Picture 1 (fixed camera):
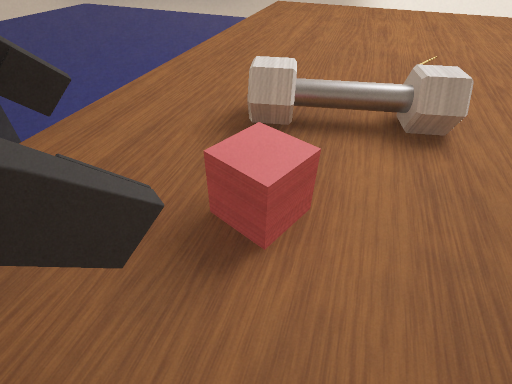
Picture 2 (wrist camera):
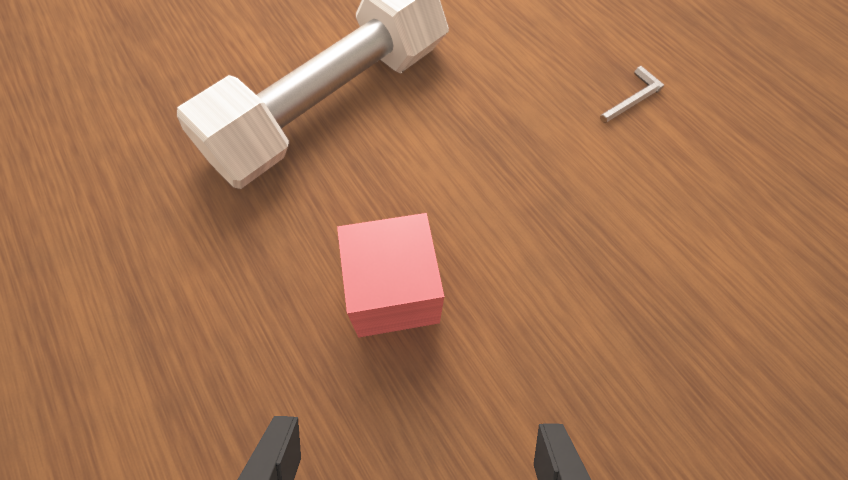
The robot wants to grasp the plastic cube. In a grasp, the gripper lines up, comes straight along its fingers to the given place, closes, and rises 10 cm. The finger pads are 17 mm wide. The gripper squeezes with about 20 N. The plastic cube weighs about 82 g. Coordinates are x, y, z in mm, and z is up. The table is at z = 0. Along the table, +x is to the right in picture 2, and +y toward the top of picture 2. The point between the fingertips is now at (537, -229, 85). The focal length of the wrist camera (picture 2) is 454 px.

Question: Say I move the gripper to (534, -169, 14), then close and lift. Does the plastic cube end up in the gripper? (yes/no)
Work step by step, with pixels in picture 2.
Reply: Open fingertips: (340, 317) and (485, 321)
Their height above the table: 14 mm
Way in: clear.
The fingers overlap it by 18 mm from their tips.
They meet a corner or a slope.
That's too steep for friction to hold.
Answer: no

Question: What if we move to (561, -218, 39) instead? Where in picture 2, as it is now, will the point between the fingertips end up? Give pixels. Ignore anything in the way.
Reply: (474, 417)

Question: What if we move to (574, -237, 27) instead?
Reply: (502, 466)

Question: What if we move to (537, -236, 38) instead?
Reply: (416, 463)

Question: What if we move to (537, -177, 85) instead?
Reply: (418, 287)
